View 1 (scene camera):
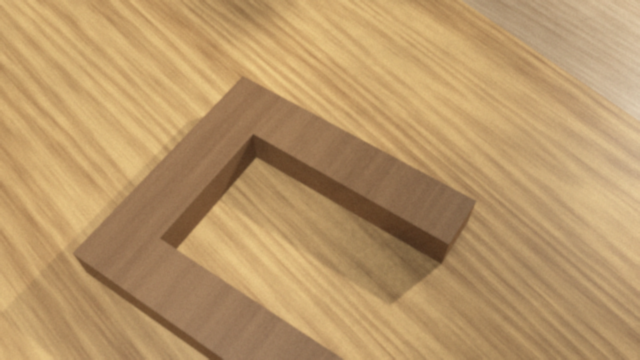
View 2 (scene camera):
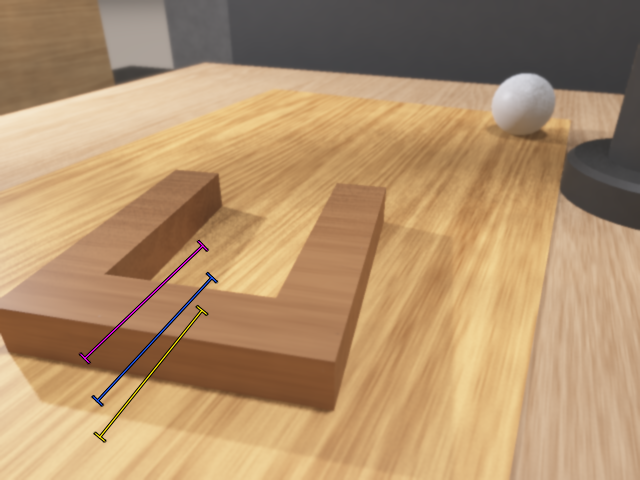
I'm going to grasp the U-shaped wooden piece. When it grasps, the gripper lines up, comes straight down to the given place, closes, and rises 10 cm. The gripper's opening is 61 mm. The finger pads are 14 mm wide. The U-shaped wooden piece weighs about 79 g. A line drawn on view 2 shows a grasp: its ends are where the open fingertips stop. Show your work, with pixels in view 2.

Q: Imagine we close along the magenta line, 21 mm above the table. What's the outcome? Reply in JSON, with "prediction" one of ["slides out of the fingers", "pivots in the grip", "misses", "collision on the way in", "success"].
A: Open fingertips: (84, 358) and (202, 245)
Way in: clear.
Between the pads: nothing. They close 3 mm short of it.
Answer: {"prediction": "misses"}
